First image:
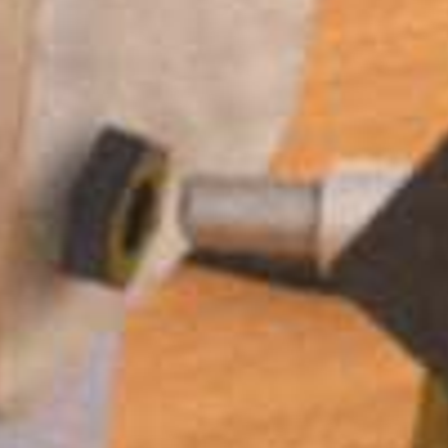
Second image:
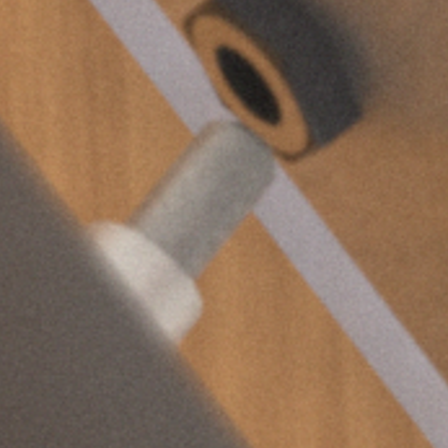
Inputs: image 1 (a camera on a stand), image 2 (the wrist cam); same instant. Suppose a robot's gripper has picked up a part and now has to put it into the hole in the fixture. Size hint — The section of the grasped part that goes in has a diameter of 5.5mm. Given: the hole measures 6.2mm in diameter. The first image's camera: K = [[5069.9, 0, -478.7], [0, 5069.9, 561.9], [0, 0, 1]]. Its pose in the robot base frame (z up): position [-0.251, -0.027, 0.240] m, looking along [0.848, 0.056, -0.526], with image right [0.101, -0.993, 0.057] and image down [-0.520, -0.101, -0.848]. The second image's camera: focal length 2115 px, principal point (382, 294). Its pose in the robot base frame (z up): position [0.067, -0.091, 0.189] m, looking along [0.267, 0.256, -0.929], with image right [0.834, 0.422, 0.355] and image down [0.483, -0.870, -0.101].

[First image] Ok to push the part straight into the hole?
Not yet. Tilt the part's rear end 12° toward the bottom of the picture and 5° nearer to the camera, pivoting on its tip. Shift the part 1.5 mm toward the bottom of the picture and 2.3 mm nearer to the camera. Then push it straight in.
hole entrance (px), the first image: (137, 216)
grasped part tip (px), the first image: (183, 208)
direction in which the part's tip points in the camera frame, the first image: [-0.95, -0.08, 0.31]
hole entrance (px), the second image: (249, 85)
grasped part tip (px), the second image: (247, 143)
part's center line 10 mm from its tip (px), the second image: (153, 259)
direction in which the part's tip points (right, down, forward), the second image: [0.53, -0.72, 0.44]
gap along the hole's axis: 2.5 mm
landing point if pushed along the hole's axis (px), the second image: (277, 119)
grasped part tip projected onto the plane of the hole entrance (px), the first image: (152, 199)
